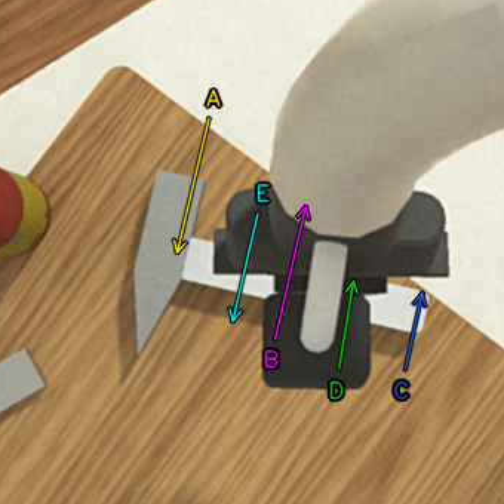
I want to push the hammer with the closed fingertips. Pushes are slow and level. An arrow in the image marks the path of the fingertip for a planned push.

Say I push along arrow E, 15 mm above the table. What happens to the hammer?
It slides, and turns clockwise by about 45° (seen from above).
